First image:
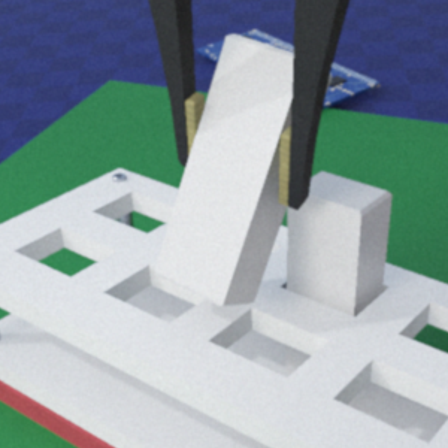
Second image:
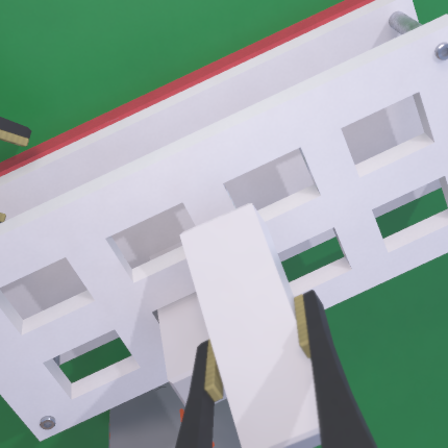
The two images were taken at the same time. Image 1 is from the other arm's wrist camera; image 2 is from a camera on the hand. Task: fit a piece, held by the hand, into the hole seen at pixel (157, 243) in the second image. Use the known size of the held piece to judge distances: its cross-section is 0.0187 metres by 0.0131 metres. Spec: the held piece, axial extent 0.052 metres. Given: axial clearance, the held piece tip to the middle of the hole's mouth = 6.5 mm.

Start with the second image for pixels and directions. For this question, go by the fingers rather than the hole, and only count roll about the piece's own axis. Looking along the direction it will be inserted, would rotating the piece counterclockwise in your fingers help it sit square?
Yes

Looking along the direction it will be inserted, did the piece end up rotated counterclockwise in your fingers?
No

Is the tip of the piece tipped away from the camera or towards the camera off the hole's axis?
Towards

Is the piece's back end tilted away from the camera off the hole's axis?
Yes

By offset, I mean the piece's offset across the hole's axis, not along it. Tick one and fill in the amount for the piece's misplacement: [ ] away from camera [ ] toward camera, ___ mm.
Toward camera, 4.3 mm

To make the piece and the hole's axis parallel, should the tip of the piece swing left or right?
Right

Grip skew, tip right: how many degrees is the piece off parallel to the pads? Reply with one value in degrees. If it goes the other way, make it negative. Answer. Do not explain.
0
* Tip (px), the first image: [203, 290]
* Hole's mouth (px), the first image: [268, 340]
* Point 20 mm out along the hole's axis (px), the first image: [267, 260]
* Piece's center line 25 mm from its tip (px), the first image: [239, 180]
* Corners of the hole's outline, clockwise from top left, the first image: [207, 340], [251, 307], [329, 340], [287, 377]
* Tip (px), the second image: [223, 226]
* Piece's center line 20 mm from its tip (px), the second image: [248, 301]
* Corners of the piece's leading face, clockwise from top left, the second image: [183, 231], [248, 203], [261, 222], [199, 248]
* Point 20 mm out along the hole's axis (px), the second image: [165, 293]
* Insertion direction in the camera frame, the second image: [-0.18, -0.42, 0.89]
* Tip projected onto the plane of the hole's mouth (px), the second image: [218, 212]
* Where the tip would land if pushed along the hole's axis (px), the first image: [205, 314]
